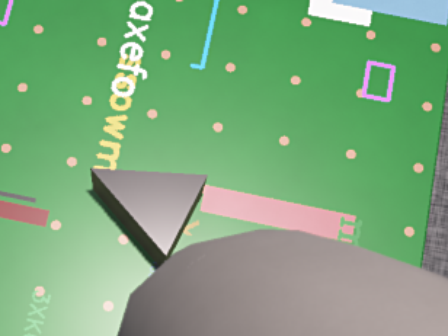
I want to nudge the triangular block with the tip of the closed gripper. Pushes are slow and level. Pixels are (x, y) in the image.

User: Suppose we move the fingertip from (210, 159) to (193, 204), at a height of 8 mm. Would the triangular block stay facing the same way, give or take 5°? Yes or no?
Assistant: No

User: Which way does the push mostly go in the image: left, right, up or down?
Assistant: down
